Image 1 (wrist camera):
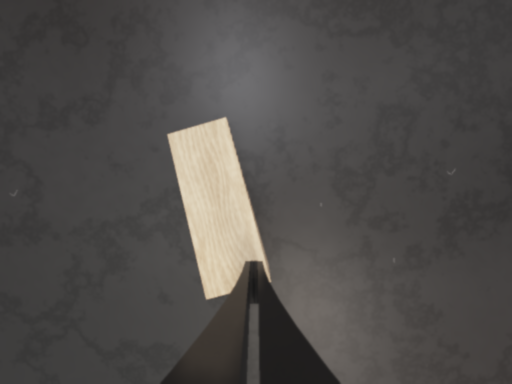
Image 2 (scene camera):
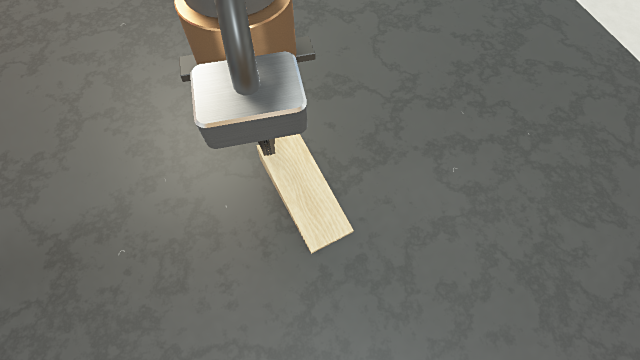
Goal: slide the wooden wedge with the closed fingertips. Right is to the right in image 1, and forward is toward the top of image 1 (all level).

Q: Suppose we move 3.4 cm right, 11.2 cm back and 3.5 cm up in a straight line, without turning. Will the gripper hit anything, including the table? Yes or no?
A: No
